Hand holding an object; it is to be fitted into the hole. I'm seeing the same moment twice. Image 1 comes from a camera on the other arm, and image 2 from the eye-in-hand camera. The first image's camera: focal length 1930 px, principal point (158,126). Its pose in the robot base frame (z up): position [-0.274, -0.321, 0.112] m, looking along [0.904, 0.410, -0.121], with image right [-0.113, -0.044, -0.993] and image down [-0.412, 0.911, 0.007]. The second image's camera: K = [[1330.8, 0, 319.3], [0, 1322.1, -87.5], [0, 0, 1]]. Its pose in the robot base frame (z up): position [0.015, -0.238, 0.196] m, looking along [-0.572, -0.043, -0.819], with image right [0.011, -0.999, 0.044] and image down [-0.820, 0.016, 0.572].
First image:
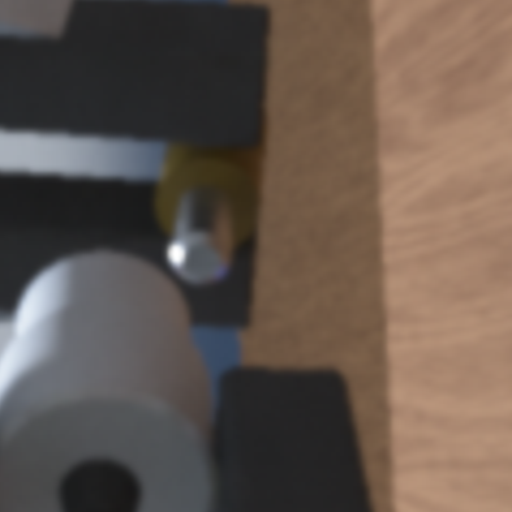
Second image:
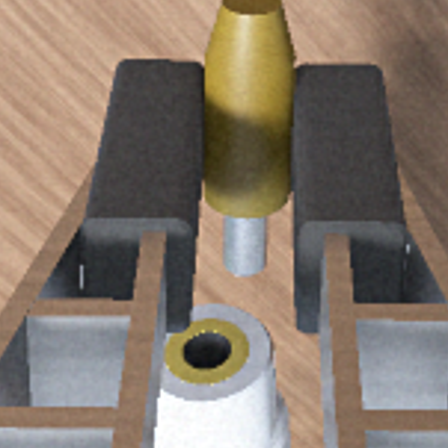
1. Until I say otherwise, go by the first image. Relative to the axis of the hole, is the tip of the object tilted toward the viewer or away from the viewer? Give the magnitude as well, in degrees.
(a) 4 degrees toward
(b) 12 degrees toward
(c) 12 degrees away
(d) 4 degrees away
d
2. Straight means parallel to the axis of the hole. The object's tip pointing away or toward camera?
away
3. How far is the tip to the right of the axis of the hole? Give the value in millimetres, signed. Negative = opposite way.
9.1
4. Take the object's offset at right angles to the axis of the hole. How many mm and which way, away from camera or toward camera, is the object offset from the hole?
4.1 mm toward the camera.
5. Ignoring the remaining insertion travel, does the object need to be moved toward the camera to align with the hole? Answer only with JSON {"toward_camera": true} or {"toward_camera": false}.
{"toward_camera": false}
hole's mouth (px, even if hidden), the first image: (104,327)
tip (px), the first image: (200,261)
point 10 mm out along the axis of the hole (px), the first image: (105,277)
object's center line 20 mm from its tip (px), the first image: (214,163)
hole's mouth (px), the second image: (206,350)
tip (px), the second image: (244,266)
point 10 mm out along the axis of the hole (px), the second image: (201,289)
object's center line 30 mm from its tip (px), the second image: (250,55)
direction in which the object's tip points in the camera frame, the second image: [-0.04, 0.92, 0.39]
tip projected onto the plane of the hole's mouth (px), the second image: (246,294)
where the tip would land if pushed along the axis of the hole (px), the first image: (202,285)
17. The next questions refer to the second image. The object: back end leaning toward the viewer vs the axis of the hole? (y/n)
no
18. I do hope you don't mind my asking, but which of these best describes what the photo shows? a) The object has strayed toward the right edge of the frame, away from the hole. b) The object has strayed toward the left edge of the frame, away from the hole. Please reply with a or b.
a
